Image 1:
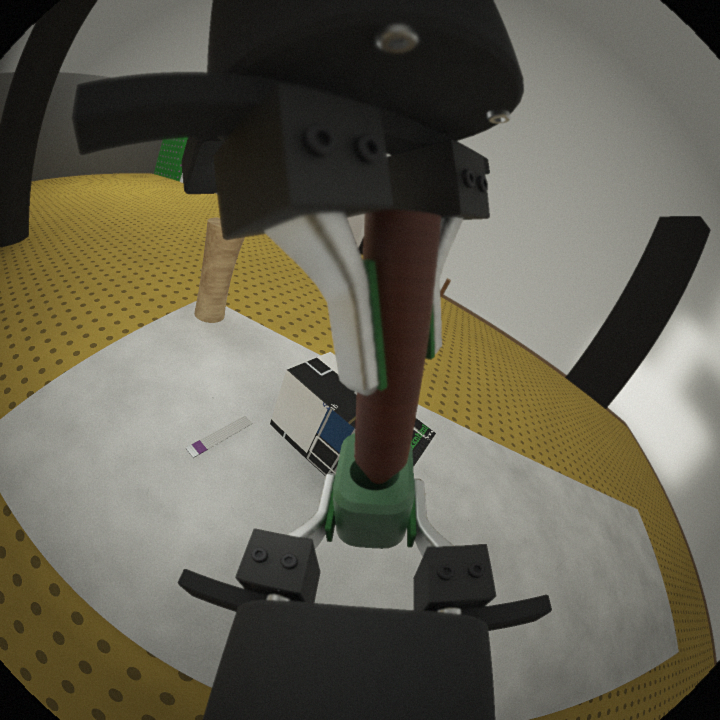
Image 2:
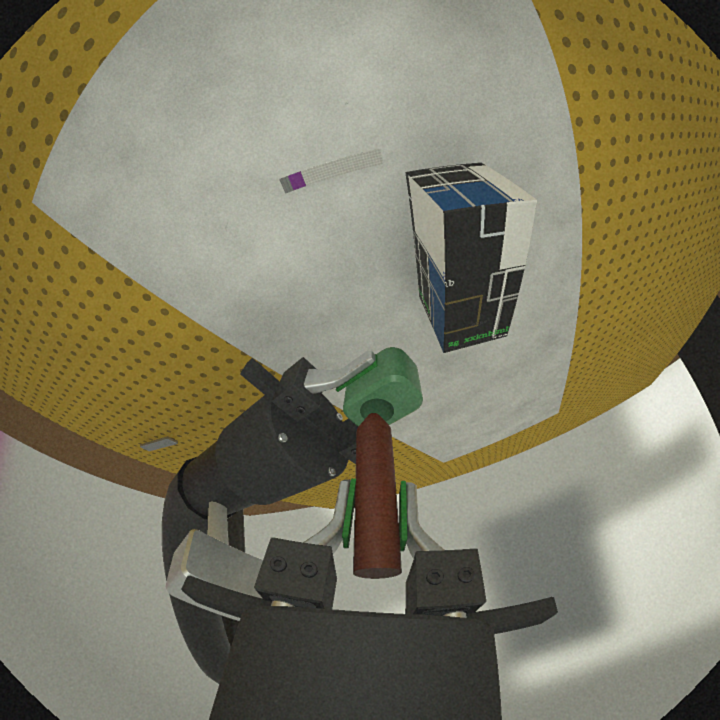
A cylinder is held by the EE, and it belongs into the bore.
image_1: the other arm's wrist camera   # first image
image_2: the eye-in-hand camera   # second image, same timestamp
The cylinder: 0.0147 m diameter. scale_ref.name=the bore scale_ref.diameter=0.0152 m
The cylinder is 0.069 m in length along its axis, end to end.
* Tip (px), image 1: x=378, y=476
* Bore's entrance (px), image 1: x=374, y=471
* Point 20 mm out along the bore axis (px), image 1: x=378, y=420
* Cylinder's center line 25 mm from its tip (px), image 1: x=386, y=407
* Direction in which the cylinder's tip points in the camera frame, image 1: [-0.04, 0.90, 0.43]
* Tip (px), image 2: x=373, y=417
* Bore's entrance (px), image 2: x=377, y=411
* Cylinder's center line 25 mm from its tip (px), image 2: x=374, y=462
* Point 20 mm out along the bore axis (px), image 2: x=376, y=446
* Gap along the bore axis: 0.7 mm
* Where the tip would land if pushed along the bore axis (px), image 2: x=373, y=415
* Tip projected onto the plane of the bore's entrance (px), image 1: x=378, y=478
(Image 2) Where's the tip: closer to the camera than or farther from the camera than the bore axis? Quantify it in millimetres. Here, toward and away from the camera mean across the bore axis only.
2.8 mm farther
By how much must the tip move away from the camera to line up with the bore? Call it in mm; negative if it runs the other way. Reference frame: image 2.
-2.8
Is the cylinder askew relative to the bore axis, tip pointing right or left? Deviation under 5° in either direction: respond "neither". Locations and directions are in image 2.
neither
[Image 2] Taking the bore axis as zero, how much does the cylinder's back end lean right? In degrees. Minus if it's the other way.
2.3
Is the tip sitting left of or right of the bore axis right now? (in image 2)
Left
